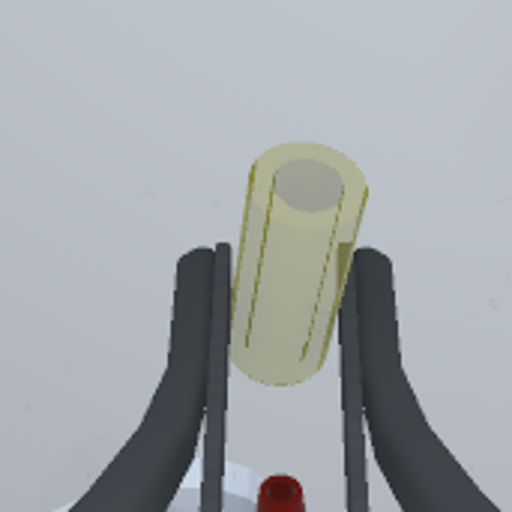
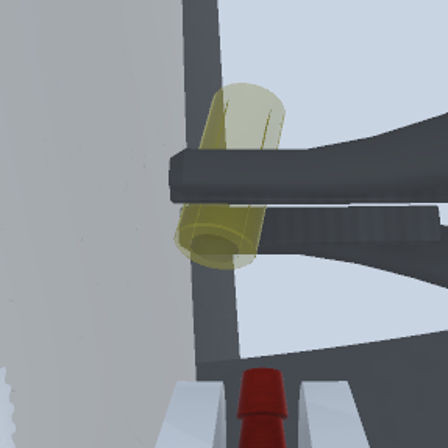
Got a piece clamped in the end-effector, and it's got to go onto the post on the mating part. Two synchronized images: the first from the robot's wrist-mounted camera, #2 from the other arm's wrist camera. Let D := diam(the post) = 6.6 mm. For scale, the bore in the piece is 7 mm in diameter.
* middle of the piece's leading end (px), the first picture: [276, 344]
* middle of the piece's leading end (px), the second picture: [214, 248]
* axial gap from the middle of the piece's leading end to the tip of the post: 17.7 mm
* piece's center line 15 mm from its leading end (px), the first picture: [293, 258]
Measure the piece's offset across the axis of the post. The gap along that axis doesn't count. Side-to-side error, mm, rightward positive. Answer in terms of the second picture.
-6.5 mm
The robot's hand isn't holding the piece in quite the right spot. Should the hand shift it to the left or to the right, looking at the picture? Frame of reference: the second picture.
It should shift it to the right.
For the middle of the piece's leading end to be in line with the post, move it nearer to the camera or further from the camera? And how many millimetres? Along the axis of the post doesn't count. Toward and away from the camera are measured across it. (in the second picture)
0.3 mm further
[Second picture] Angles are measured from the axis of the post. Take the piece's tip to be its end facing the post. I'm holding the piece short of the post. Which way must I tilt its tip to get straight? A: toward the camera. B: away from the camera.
B
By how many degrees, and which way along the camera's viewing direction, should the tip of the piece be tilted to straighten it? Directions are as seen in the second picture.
7° away from the camera
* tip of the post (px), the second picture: [262, 373]
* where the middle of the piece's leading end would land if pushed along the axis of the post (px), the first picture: [277, 449]
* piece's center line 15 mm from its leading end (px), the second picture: [235, 163]
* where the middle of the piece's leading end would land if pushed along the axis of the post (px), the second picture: [211, 372]
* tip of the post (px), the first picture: [280, 491]
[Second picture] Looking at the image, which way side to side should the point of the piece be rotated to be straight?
Right
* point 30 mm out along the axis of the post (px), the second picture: [262, 173]
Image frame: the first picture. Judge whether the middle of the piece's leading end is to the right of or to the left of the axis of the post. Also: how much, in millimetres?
0.4 mm left
